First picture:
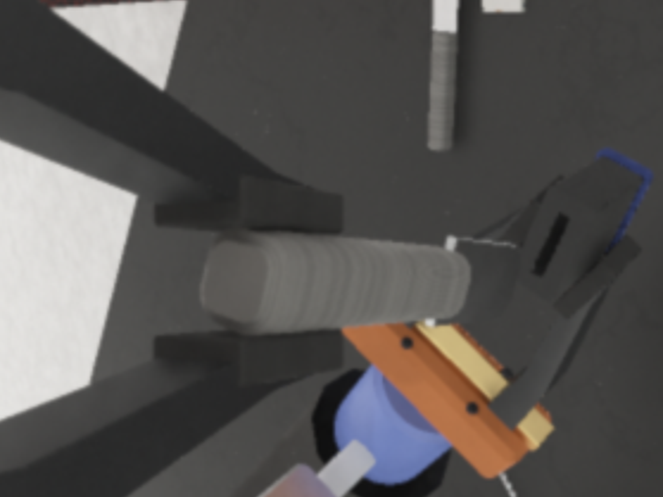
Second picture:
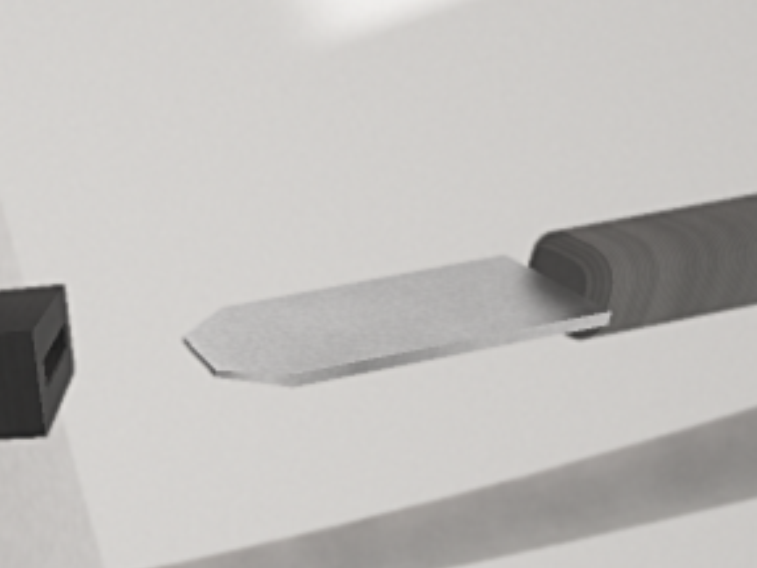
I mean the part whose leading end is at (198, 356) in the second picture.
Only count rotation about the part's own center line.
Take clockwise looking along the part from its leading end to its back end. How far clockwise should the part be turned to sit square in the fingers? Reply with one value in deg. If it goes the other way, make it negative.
16
